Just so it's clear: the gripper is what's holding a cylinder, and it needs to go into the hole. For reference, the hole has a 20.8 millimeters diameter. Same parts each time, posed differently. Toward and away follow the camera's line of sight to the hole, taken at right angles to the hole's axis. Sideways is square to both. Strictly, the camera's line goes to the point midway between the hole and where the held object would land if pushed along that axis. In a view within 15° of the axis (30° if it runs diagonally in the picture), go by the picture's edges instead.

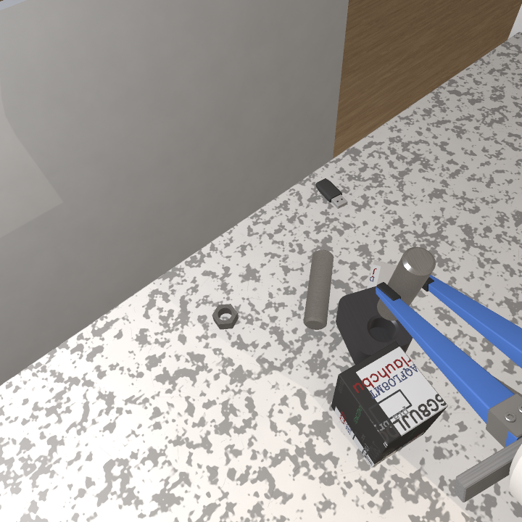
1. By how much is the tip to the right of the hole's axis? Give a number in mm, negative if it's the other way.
0.2

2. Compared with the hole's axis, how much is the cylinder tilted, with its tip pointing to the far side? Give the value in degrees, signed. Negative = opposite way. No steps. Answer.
4

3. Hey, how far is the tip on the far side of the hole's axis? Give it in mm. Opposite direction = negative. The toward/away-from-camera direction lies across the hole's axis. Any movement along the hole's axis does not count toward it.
0.3

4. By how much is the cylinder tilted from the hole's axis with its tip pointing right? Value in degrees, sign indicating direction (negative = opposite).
-5
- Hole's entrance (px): (383, 328)

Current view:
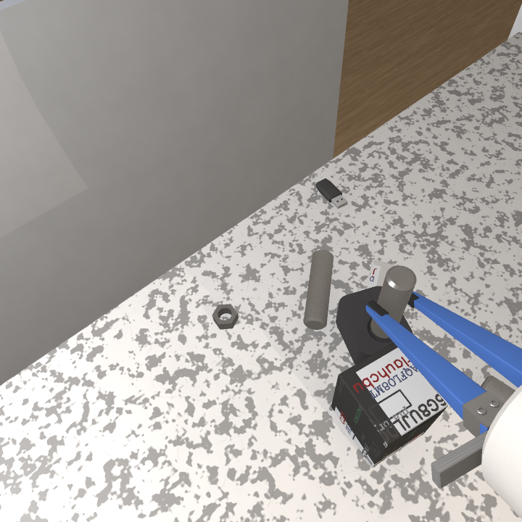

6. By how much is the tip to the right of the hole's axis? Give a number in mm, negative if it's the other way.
0.0

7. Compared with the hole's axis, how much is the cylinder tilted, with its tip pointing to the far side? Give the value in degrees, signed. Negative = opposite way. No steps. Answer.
0

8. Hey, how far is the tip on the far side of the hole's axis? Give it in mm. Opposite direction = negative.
0.0

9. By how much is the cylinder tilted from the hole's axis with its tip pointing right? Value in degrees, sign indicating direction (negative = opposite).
0
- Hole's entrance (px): (383, 328)

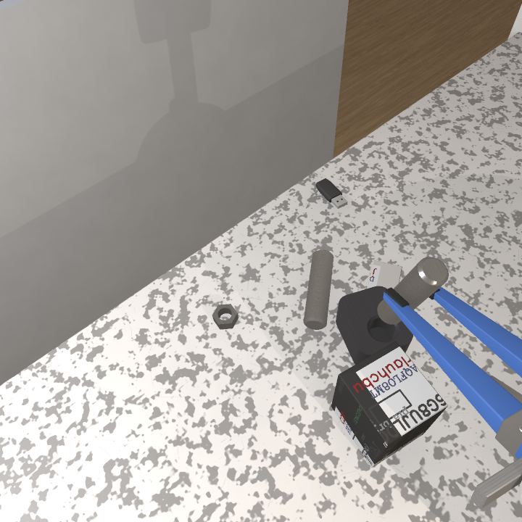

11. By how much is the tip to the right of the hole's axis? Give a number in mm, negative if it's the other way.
0.4

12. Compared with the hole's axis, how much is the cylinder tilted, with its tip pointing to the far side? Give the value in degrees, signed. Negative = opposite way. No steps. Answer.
3

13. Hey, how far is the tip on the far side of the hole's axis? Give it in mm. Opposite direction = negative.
2.2

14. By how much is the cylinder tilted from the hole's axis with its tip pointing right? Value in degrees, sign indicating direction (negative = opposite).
-13
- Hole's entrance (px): (383, 328)

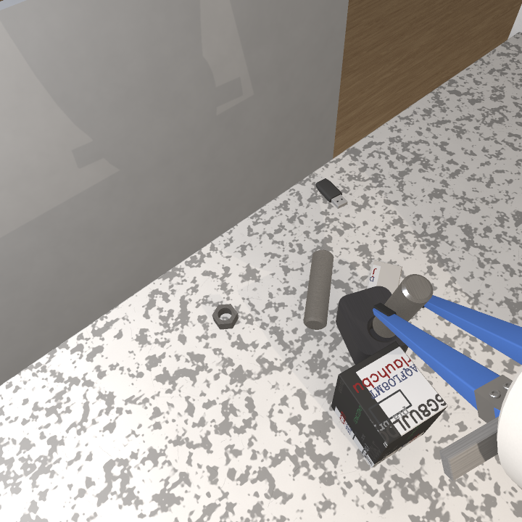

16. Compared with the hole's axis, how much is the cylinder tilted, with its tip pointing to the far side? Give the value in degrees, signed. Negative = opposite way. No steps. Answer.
5

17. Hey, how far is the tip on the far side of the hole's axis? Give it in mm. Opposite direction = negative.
-4.4

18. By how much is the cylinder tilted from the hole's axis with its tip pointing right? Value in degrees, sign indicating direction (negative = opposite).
-8
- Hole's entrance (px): (383, 328)

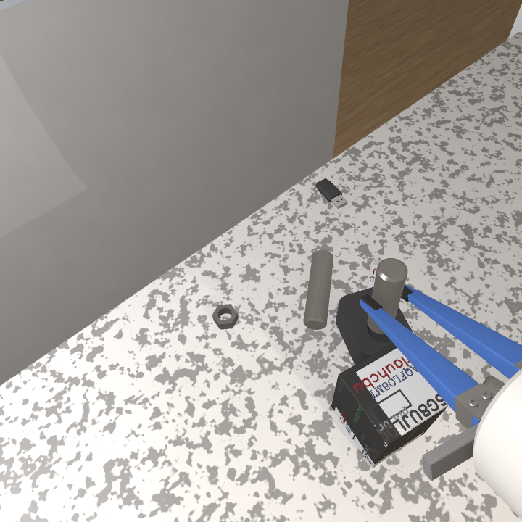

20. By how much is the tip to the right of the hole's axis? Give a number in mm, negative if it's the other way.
-3.3

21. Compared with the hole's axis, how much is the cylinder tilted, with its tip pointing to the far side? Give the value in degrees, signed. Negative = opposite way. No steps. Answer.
0

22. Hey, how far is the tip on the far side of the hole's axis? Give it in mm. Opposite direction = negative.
0.6

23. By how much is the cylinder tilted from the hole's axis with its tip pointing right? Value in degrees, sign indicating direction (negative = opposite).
3
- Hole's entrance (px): (383, 328)

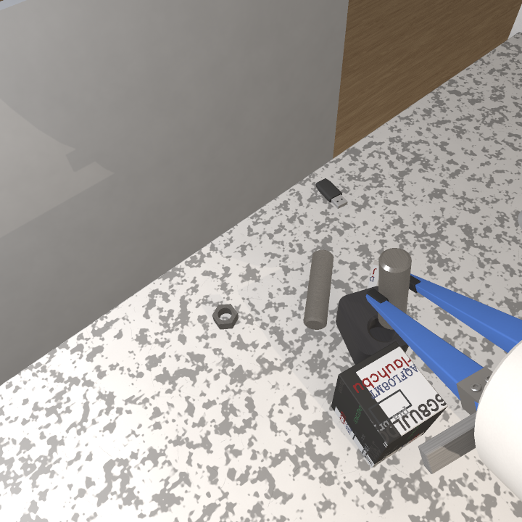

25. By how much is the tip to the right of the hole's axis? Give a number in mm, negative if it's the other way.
3.7

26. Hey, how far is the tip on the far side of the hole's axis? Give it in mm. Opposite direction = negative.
-1.5

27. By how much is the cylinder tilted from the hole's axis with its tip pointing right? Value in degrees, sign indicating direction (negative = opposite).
9
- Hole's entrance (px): (383, 328)
